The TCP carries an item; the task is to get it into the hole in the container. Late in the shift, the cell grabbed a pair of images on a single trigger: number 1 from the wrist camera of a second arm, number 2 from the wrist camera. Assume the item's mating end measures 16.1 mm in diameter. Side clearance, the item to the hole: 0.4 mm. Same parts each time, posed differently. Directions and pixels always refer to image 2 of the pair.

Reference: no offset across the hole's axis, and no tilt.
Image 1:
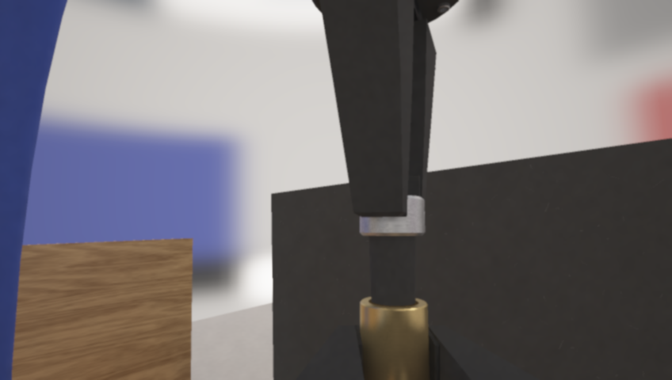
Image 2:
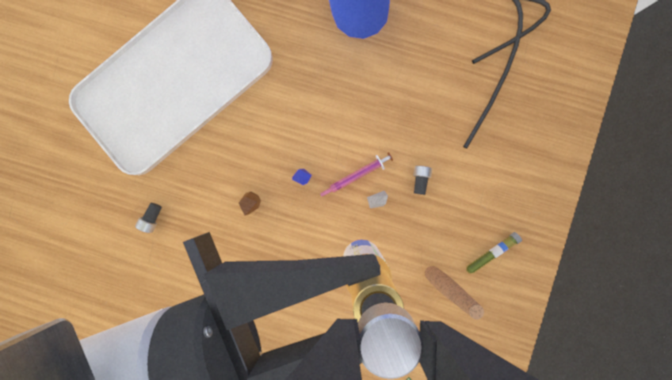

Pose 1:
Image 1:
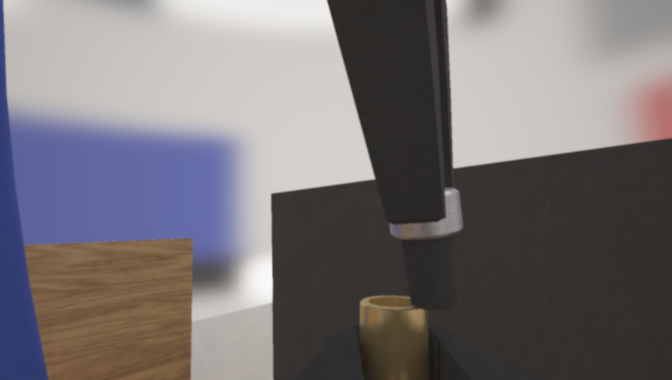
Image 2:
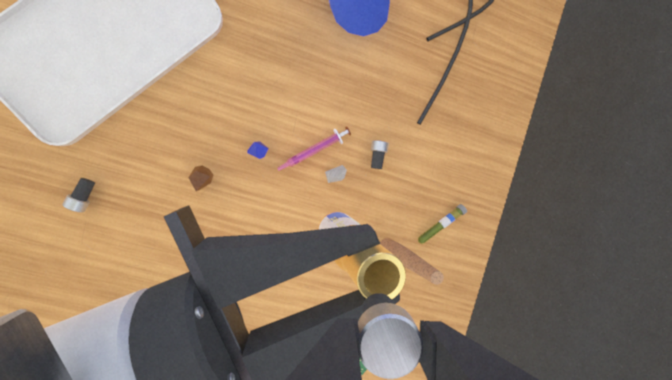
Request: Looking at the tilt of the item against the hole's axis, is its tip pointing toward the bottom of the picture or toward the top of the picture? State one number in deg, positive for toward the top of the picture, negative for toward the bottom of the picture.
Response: -4
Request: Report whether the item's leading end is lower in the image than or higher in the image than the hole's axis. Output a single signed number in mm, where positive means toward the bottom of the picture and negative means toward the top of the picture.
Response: +13.9
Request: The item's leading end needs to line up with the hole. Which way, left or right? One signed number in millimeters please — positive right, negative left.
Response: +1.9

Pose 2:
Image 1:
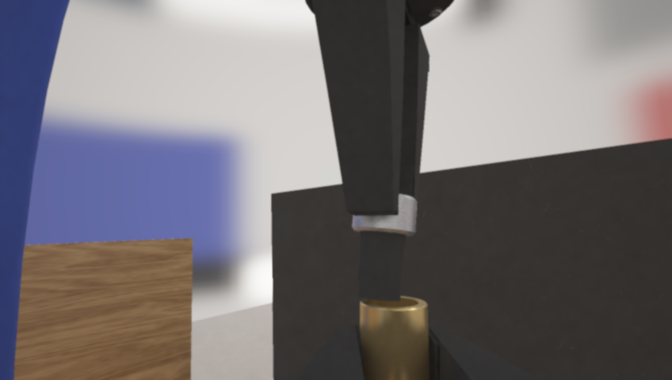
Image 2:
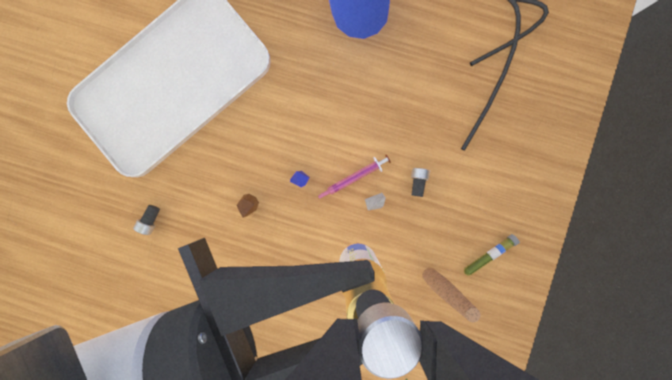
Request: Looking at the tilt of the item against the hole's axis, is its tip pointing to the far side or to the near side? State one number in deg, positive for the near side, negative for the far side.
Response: +5
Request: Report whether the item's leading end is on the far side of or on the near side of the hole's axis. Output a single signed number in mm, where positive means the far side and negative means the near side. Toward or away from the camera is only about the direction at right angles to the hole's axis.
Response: -5.0
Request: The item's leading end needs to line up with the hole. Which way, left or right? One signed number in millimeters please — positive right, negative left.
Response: -1.4

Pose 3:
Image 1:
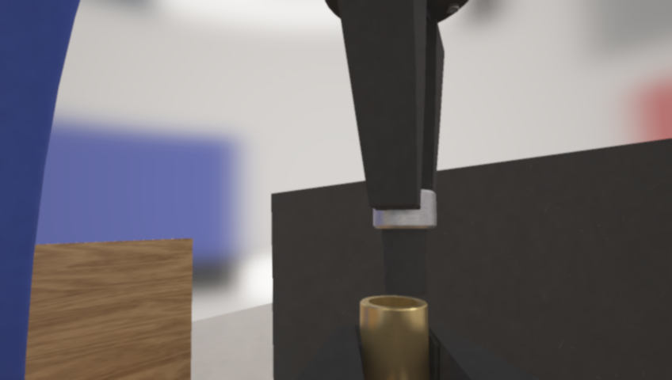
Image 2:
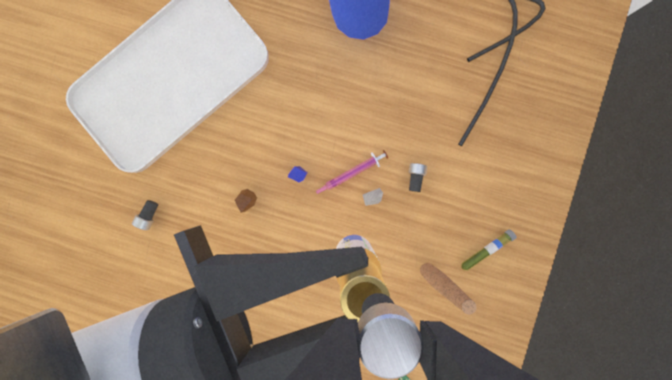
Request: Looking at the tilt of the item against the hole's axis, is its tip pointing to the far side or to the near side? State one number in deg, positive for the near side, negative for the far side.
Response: 0
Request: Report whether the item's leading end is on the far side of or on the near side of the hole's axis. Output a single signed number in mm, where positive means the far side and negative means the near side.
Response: +4.8
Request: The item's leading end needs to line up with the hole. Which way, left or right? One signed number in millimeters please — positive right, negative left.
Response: -4.6
